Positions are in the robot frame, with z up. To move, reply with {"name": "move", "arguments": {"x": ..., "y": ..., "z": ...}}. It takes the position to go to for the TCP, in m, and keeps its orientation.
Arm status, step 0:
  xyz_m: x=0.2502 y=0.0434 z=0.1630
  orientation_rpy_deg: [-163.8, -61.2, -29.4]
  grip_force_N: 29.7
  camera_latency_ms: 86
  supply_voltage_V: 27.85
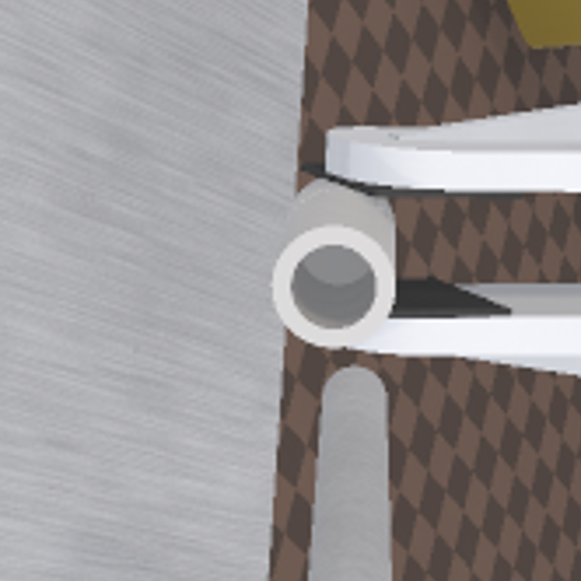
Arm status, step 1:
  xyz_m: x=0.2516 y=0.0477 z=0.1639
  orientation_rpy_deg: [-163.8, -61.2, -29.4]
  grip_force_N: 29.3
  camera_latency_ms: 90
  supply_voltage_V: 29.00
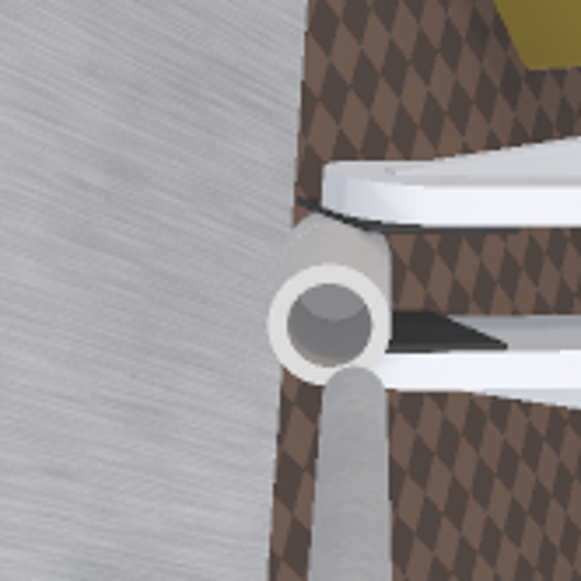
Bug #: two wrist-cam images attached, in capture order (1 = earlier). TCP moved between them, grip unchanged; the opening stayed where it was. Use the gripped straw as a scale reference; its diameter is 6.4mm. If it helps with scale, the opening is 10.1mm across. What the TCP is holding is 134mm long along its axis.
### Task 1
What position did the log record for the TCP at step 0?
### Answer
x=0.2502 y=0.0434 z=0.1630
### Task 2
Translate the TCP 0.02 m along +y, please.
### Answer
{"name": "move", "arguments": {"x": 0.2516, "y": 0.0677, "z": 0.1639}}
